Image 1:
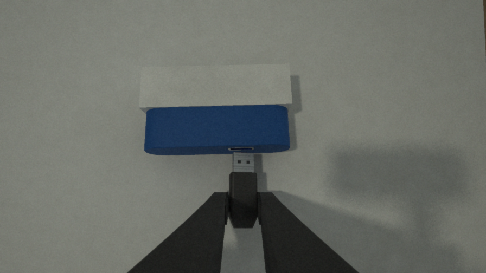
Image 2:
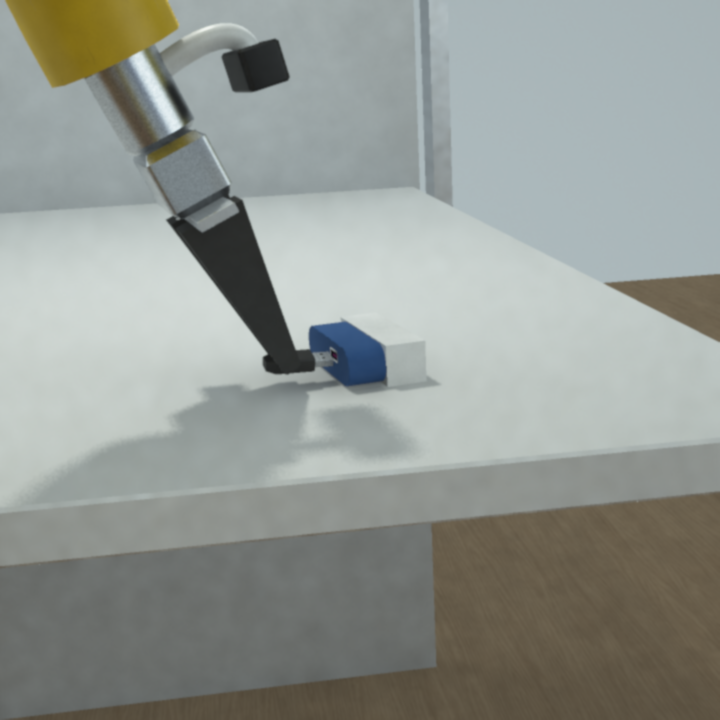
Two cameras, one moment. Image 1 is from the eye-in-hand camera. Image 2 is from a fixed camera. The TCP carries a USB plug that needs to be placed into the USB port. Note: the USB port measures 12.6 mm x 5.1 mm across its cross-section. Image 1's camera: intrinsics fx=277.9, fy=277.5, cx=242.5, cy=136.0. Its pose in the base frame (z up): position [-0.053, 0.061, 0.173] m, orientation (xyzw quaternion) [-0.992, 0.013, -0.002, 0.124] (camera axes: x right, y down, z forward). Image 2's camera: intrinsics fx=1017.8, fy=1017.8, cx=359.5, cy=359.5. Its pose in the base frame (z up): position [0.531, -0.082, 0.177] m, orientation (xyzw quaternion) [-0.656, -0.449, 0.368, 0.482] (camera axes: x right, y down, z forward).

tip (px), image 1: (242, 153)
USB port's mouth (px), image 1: (241, 148)
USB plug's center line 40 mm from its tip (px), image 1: (242, 224)
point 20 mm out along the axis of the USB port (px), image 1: (242, 183)
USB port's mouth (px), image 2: (333, 354)
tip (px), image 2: (331, 358)
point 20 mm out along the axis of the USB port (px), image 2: (302, 359)
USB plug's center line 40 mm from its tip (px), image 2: (267, 363)
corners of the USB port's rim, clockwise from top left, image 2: (330, 348), (336, 353), (337, 361), (331, 356)
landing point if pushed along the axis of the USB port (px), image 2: (334, 358)
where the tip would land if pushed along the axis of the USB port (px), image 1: (242, 149)
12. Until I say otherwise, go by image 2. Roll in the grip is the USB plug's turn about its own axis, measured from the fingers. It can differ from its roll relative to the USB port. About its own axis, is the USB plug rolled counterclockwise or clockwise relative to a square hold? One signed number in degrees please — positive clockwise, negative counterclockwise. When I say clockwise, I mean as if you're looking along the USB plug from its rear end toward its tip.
11
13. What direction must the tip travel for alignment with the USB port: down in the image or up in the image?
up
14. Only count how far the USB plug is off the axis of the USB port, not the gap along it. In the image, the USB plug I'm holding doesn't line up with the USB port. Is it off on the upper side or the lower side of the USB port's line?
lower
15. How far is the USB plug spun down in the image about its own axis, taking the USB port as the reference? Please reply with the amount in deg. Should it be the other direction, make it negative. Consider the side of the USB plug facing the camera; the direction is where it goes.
11
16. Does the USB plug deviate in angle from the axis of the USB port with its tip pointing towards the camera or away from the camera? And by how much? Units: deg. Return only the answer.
towards, 1°
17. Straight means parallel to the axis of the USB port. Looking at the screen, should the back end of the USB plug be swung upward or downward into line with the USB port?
downward
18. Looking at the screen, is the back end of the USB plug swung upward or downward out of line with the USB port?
upward
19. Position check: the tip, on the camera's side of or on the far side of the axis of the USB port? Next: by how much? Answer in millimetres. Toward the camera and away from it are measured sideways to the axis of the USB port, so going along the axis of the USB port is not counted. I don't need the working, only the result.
camera's side, 0.5 mm
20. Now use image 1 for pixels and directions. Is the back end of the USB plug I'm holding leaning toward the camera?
Yes.
